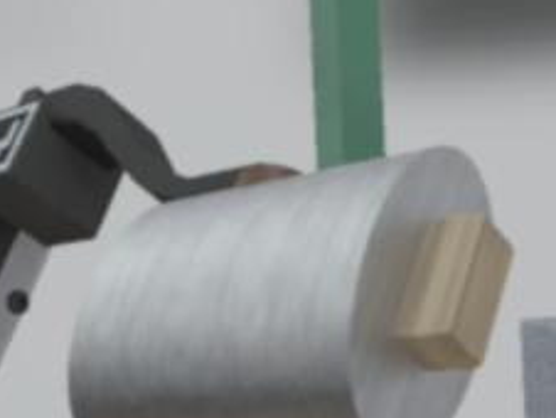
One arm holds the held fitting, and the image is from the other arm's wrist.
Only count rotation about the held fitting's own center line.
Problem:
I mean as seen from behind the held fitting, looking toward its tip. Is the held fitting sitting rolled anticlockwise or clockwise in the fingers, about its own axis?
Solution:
anticlockwise
